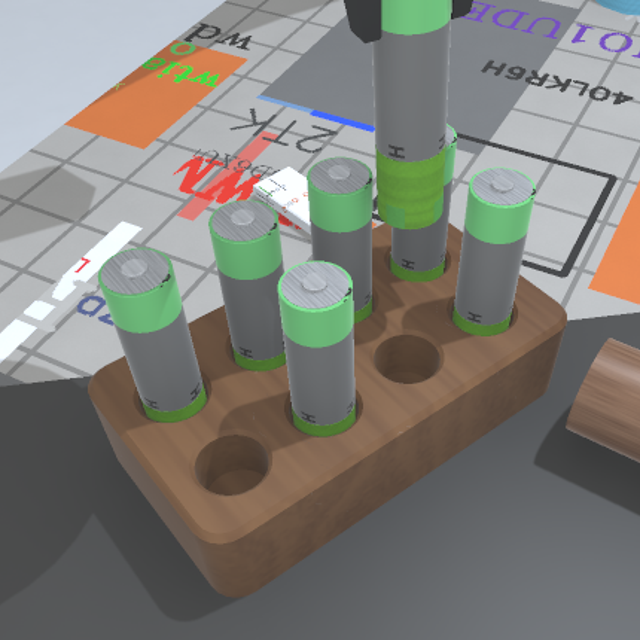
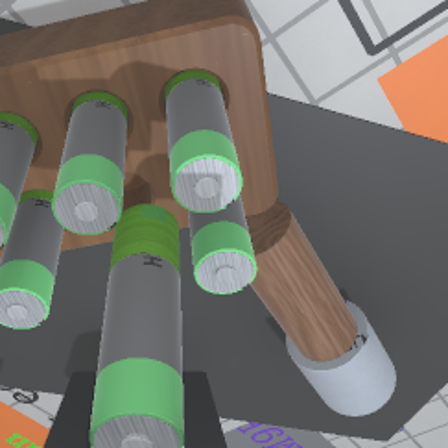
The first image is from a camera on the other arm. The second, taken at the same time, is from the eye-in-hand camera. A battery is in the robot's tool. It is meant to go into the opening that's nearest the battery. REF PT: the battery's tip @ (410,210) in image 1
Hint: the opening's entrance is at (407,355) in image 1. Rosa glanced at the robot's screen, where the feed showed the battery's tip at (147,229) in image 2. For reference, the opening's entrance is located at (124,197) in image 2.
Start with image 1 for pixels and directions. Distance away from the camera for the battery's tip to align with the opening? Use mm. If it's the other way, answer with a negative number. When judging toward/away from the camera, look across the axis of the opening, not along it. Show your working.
Image 1: tip at (410,210), opening at (407,355)
Image 2: tip at (147,229), opening at (124,197)
Let g be the gap along the axis, d the offset away from image 1's camera, and s the offset to the right in image 1
s ≈ -1.5 mm
In image 1 it looks 40.7 mm out along the axis: 0.68 g + 0.73 d = 40.7
In image 2 it looks 8.6 mm out along the axis: 0.6 g - 0.72 d + 0.34 s = 8.6
Solving: g = 38.8 mm, d = 19.6 mm
=> -19.6
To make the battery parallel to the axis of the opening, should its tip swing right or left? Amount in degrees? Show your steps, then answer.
Tip at (410,210)
50 mm back along its center line: (410,27)
If it were straight, that would be at (419,28)
The difference has a component of 9.0 px left
At about 4.35 px/mm, that's 9.0 / 4.35 = 2.1 mm
Its rear end leans asin(2.1 / 50) = 2° that way, so its tip points right
=> Left, 2°
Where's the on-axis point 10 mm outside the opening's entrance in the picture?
(408,332)
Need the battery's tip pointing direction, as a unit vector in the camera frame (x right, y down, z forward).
[0.04, 0.61, 0.79]
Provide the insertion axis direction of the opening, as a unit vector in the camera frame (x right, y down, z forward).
[0.00, 0.60, 0.80]
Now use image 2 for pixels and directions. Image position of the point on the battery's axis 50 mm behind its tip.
(139,375)
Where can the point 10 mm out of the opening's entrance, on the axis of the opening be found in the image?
(123,214)
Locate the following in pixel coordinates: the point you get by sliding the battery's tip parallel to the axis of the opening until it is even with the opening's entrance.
(146,156)
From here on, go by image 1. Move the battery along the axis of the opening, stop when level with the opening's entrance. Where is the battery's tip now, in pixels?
(404,311)
